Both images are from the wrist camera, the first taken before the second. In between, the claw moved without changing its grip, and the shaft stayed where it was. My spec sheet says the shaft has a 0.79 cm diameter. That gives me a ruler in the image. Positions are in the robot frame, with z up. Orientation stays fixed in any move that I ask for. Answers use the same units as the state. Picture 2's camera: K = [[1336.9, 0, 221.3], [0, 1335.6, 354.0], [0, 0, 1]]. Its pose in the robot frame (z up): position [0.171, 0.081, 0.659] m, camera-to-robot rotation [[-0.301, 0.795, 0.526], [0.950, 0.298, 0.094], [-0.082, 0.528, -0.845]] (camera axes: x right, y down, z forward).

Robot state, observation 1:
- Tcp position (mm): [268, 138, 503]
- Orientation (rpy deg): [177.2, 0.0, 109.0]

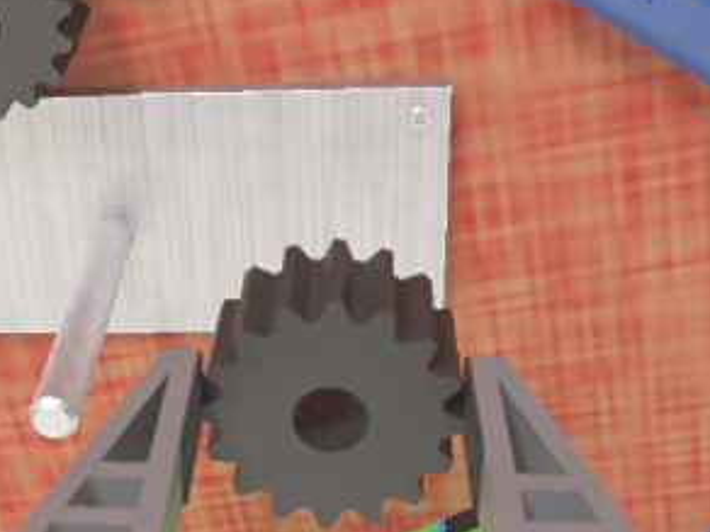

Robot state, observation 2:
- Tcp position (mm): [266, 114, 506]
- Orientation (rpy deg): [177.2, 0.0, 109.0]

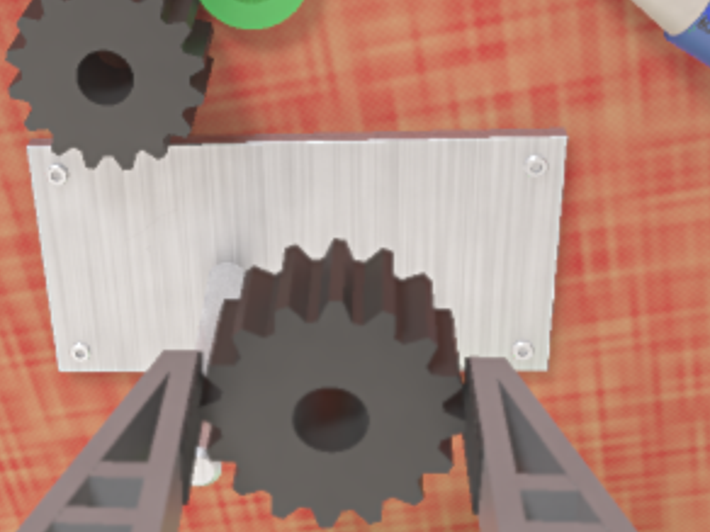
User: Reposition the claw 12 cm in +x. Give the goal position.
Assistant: [386, 114, 506]

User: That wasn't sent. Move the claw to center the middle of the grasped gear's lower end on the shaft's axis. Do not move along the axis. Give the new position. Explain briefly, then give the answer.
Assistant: Now at [266, 114, 506]
Move by [33, -12, 0]
x: 266 + 33 = 299
y: 114 - 12 = 102
z: 506 + 0 = 506
Final answer: [299, 102, 506]

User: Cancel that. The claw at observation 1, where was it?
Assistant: [268, 138, 503]
